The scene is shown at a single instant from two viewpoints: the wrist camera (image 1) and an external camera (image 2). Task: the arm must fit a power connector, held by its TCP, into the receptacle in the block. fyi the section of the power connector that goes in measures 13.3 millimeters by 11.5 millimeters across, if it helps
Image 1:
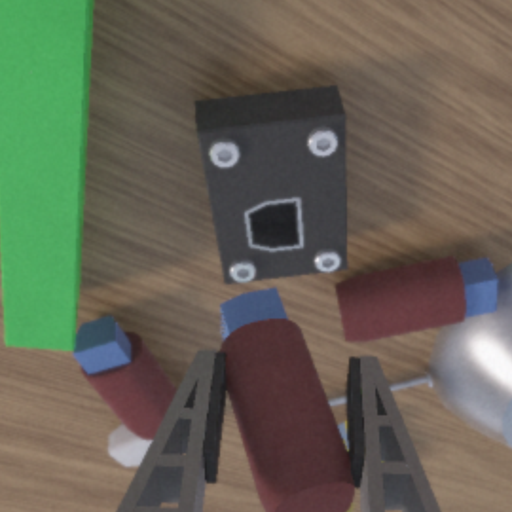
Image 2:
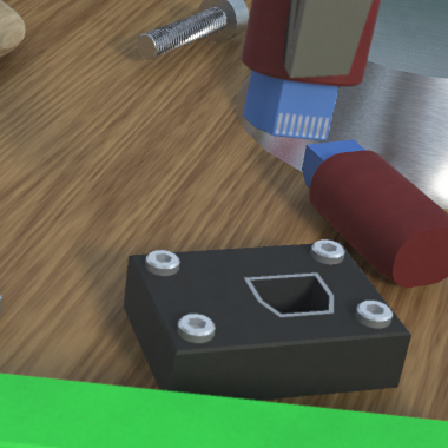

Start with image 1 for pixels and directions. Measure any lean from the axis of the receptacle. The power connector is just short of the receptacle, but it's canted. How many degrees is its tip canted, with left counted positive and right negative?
+10°
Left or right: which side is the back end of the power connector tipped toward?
Right
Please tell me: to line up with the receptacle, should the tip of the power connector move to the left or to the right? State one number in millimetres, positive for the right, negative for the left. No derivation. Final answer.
8.5
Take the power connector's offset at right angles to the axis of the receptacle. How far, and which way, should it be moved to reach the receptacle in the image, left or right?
8.5 mm right
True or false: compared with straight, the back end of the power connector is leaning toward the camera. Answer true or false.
false
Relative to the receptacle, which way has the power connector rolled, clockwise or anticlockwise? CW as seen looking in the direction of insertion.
clockwise
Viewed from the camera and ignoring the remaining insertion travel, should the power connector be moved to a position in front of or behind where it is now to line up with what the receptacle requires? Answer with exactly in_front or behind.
behind
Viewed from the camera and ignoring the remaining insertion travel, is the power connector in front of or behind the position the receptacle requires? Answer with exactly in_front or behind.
in_front
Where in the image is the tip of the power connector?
[247, 313]
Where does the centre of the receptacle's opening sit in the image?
[274, 226]
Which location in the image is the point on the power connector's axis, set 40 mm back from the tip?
[304, 481]
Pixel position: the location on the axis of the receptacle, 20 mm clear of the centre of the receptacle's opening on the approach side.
[282, 280]
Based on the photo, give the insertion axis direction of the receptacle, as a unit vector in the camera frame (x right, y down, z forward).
[-0.13, -0.76, 0.63]
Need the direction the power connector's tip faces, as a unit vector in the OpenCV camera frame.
[-0.30, -0.80, 0.52]
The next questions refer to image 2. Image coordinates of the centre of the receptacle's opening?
[293, 294]
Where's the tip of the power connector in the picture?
[289, 129]
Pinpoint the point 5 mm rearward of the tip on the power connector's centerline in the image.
[294, 100]
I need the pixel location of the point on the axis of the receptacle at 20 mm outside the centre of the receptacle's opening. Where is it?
[310, 205]
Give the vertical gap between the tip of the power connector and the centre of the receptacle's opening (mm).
40.4 mm
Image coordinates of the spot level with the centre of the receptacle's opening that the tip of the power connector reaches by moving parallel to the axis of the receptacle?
[255, 324]
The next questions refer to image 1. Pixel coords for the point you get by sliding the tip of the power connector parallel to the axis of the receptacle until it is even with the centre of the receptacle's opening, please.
[235, 194]
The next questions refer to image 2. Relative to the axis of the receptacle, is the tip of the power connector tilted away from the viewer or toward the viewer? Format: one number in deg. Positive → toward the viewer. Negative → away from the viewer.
12
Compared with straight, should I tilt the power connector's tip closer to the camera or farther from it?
Farther from the camera.
